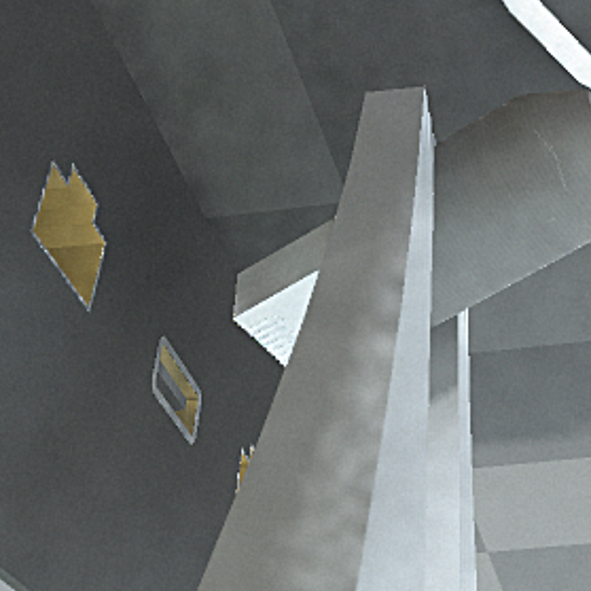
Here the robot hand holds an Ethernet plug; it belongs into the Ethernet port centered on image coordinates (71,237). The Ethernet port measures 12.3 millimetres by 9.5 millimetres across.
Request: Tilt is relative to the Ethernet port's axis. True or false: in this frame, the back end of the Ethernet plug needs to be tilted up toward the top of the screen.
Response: False
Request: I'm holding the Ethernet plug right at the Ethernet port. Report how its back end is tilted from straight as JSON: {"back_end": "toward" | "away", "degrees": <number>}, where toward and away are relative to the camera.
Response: {"back_end": "toward", "degrees": 12}
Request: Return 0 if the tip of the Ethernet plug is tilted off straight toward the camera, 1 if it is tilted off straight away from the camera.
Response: 1
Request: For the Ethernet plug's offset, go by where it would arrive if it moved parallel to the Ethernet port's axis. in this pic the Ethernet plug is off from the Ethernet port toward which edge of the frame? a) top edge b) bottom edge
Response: b
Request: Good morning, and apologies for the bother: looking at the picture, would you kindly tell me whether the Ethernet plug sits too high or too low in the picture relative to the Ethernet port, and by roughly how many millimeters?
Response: Too low, by 11 mm
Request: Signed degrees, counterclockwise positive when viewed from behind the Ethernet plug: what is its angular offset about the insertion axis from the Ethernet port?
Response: -12
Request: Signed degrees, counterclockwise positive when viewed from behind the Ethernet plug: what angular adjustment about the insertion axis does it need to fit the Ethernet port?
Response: +12
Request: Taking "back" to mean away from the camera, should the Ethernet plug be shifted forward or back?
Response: forward
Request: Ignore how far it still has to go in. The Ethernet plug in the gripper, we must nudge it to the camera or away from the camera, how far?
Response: To the camera, 18 mm.
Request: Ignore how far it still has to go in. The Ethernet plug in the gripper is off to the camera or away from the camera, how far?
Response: Away from the camera, 18 mm.
